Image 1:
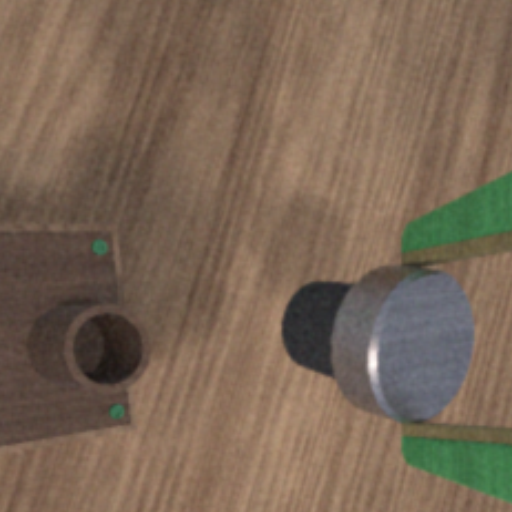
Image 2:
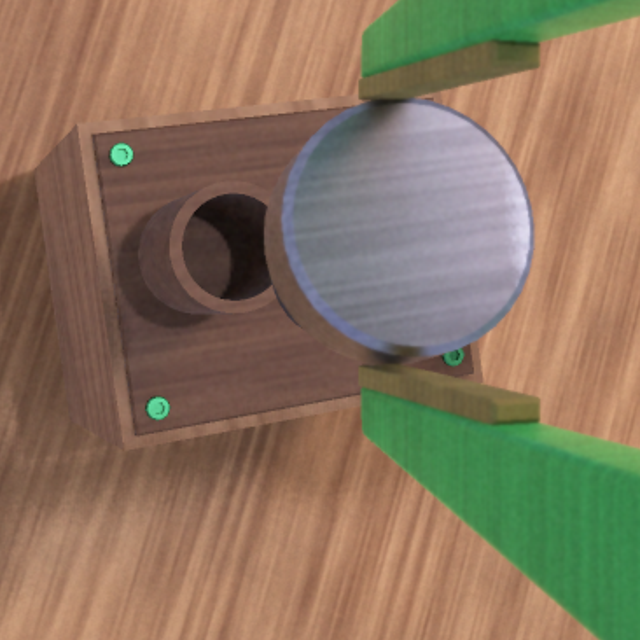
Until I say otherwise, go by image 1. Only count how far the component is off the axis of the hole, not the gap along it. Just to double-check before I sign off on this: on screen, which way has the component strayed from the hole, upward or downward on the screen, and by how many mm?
Upward, 7.8 mm
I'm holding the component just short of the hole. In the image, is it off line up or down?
up
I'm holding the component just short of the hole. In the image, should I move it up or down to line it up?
down
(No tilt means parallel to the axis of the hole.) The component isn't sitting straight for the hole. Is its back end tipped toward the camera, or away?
Away
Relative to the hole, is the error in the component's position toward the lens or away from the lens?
Away from the lens
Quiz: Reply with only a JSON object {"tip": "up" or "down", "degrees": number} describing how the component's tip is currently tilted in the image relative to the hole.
{"tip": "up", "degrees": 7.6}
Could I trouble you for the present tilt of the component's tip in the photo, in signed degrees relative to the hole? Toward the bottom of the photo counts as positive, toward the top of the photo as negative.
-7.6°
